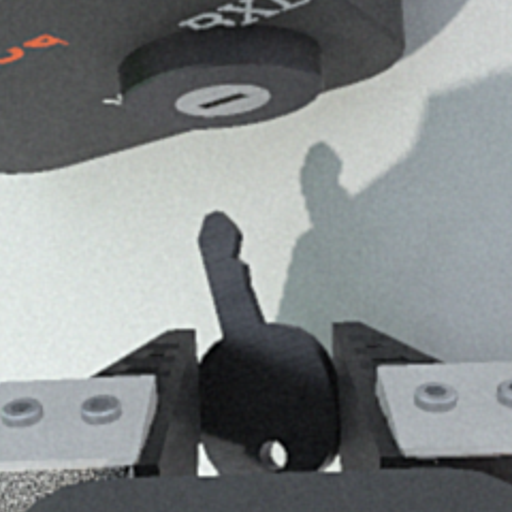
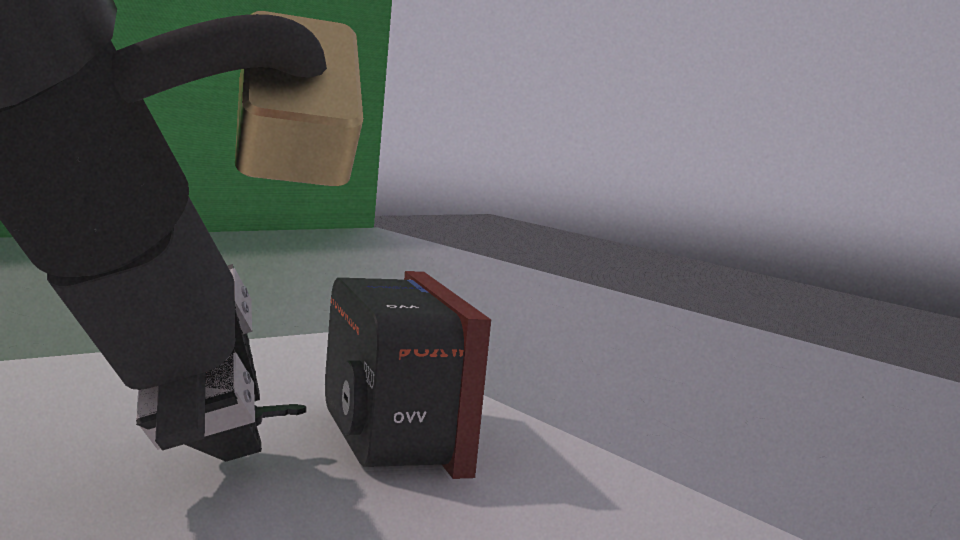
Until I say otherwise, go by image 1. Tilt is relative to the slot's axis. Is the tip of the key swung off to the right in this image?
No.
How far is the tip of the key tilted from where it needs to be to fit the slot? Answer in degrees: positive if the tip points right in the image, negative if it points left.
-9°
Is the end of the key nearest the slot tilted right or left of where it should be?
left
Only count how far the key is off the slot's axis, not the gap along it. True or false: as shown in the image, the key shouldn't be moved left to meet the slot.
True
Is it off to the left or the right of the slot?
left
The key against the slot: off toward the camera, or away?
away
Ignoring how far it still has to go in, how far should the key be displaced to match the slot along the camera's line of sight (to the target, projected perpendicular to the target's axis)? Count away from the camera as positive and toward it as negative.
-9.7 mm
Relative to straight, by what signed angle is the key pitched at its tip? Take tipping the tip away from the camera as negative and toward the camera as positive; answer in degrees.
-6°
